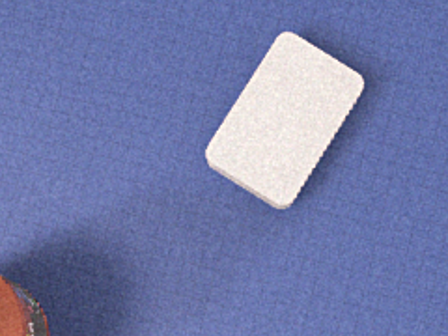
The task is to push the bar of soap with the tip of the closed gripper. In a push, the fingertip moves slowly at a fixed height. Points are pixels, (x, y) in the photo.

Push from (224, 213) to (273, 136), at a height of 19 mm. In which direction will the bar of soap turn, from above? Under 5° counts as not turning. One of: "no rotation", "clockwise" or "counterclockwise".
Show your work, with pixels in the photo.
In the photo, it goes mostly up.
The center of mass is at (284, 121).
The push's line passes through the center of mass.
Pushing up, through the center of mass, slides it with almost no turn.
Answer: no rotation
